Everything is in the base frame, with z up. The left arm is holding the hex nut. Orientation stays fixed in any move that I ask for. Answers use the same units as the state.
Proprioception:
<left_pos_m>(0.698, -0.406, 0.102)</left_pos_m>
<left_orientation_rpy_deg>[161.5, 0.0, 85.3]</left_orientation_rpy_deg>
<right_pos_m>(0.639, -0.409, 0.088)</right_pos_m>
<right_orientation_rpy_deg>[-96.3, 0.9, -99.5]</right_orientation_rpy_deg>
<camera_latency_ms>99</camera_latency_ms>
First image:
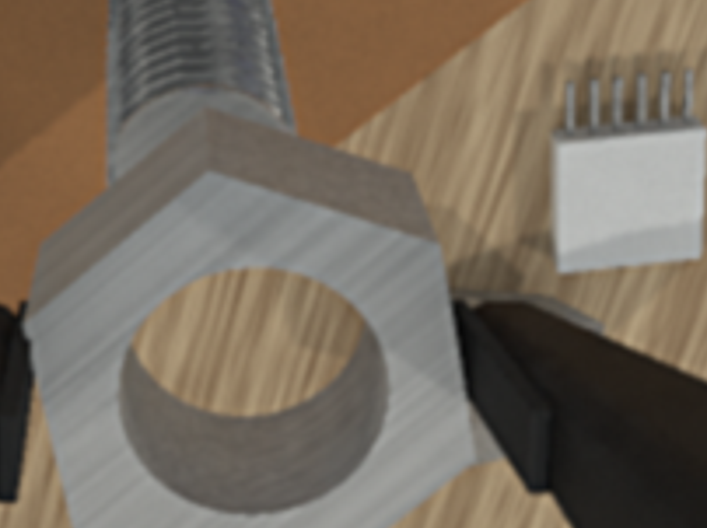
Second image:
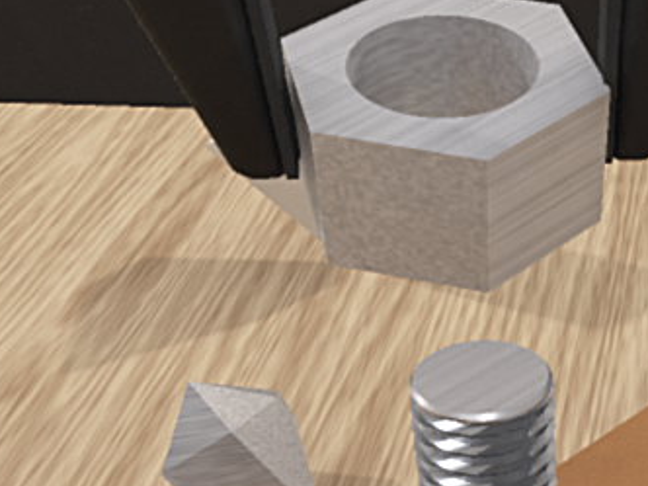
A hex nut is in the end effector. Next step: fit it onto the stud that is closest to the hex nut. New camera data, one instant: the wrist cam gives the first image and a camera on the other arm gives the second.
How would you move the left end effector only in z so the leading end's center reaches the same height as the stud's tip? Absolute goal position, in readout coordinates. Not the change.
(0.698, -0.406, 0.076)

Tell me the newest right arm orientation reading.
[-96.3, 0.9, -99.5]

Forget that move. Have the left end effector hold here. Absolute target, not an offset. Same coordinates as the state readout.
(0.698, -0.406, 0.102)
